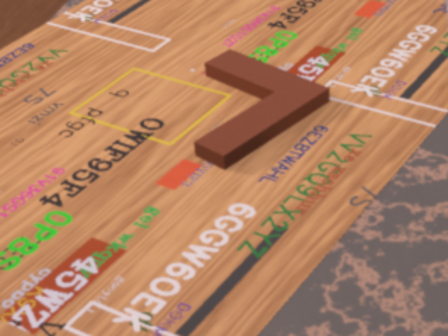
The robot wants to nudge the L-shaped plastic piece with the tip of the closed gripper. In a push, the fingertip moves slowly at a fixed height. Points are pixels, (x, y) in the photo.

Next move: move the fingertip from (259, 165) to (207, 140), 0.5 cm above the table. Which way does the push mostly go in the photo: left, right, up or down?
left

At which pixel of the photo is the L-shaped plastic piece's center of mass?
(259, 102)

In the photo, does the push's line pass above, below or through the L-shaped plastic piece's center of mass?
Below it

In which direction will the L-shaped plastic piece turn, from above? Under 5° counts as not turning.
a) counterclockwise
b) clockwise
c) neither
b
